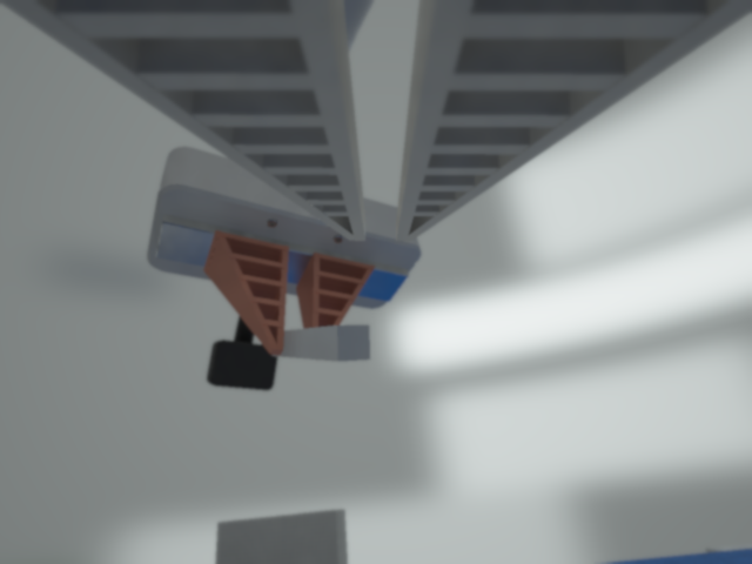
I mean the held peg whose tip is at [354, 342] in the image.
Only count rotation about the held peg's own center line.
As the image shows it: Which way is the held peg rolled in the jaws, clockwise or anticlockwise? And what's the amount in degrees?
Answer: 9 deg anticlockwise
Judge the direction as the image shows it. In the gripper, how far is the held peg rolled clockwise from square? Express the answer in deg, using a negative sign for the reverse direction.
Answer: -9
